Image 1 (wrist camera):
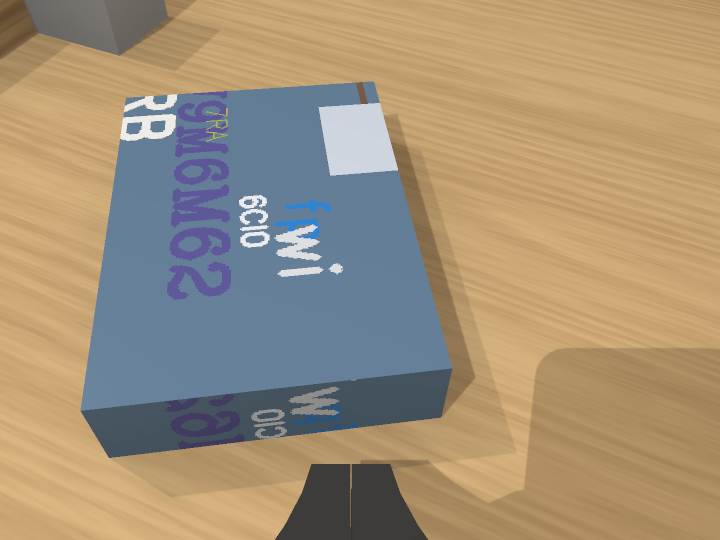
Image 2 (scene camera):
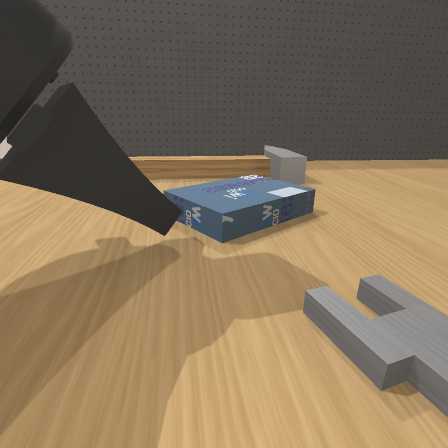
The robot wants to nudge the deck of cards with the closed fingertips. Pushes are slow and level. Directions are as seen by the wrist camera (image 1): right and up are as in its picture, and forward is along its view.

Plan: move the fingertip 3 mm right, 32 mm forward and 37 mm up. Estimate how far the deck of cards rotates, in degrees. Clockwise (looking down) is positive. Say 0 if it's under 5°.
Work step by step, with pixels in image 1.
The push goes from [350, 511] to [365, 285].
In image 1, it goes mostly up.
The center of mass is at [264, 237]. Projected to the push's height, it's at [262, 227].
The push's line passes right of the center of mass.
Pushing up, right of the center of mass, turns it counterclockwise.
Answer: -15
